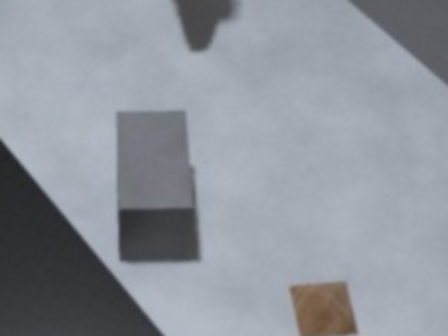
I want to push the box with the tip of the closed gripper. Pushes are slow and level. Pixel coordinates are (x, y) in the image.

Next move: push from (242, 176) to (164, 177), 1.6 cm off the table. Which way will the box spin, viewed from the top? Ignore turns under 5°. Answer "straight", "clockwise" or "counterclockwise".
counterclockwise
